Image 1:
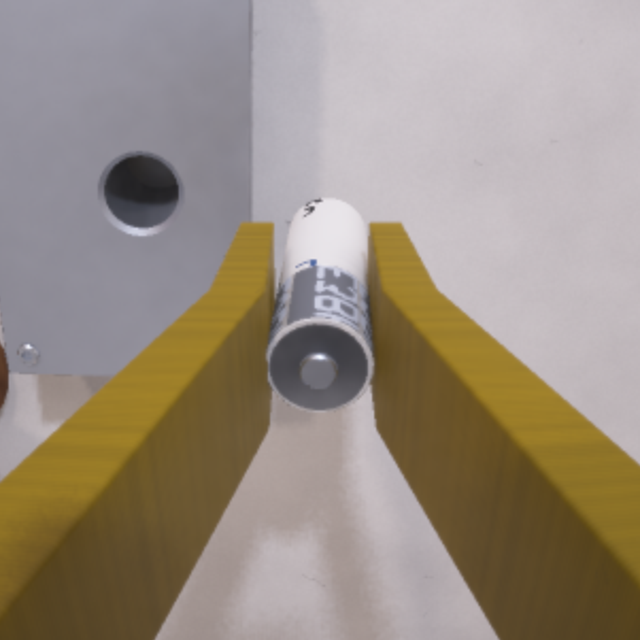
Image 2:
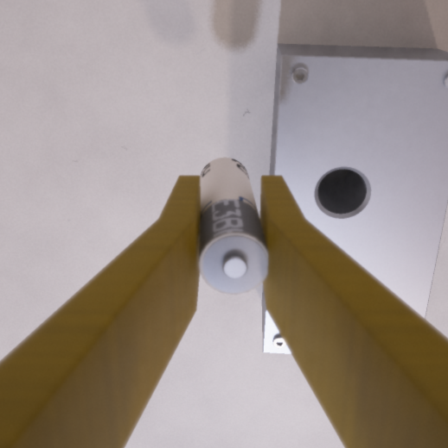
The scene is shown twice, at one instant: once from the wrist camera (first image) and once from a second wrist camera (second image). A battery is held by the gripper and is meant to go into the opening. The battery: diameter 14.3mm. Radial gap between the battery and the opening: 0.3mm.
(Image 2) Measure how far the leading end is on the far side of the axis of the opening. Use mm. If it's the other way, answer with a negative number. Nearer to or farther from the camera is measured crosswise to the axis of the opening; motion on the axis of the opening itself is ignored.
-12.3
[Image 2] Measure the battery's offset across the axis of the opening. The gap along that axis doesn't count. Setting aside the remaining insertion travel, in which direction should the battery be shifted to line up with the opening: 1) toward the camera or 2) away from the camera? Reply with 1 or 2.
2
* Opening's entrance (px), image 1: (140, 194)
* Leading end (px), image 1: (327, 234)
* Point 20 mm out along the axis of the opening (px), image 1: (124, 228)
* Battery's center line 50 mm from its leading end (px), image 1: (318, 368)
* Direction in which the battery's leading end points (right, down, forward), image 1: [0.04, -0.35, 0.94]
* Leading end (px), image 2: (224, 180)
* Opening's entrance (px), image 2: (342, 193)
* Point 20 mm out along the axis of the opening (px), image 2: (354, 220)
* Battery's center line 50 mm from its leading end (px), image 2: (234, 265)
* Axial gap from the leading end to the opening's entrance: 7.7 mm
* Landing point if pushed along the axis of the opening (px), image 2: (225, 171)
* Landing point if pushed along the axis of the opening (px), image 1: (324, 220)
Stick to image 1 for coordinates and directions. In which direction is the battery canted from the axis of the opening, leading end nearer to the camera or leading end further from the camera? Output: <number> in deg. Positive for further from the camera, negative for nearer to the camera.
-1
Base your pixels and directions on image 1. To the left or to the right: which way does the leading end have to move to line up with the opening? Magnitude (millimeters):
Left, 36.1 mm
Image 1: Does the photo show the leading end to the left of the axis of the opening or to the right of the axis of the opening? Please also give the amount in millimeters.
Right, 36.1 mm
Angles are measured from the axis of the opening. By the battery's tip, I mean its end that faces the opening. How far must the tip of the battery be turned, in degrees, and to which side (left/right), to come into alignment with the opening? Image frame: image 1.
6 degrees, left
